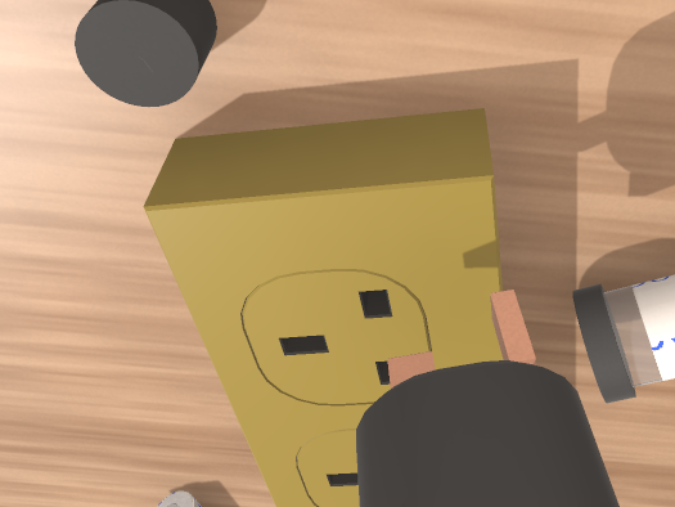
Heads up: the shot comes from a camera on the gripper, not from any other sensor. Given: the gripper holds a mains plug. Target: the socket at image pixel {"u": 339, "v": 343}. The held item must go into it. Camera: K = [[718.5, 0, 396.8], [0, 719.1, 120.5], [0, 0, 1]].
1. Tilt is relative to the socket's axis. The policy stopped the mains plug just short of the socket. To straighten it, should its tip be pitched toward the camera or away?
Its tip should be pitched toward the camera.
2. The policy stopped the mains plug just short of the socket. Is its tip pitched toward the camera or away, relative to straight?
Its tip is pitched away from the camera.
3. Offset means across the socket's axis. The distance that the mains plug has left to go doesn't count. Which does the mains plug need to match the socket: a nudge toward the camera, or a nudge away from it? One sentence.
It needs a nudge away from the camera.
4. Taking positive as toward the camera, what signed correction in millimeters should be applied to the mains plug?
-17.9 mm
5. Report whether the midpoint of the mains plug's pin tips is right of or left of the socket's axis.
Right
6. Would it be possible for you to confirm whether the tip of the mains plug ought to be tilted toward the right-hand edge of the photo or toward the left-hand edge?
It ought to be tilted toward the right-hand edge.
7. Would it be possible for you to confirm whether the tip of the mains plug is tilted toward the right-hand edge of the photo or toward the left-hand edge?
It is tilted toward the left-hand edge.
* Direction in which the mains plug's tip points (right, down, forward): [-0.10, -0.54, 0.84]
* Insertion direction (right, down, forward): [0.02, -0.57, 0.82]
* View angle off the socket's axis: 52 deg
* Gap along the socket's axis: 15.3 mm
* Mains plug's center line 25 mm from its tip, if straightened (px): (458, 492)
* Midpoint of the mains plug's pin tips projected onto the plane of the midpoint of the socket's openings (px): (449, 288)
